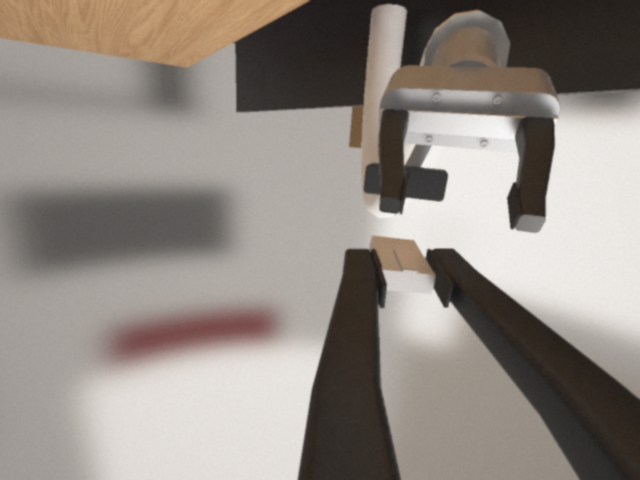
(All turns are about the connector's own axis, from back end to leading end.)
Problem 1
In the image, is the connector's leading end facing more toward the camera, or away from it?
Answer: away
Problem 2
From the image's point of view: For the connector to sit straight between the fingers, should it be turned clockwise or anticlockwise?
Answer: anticlockwise
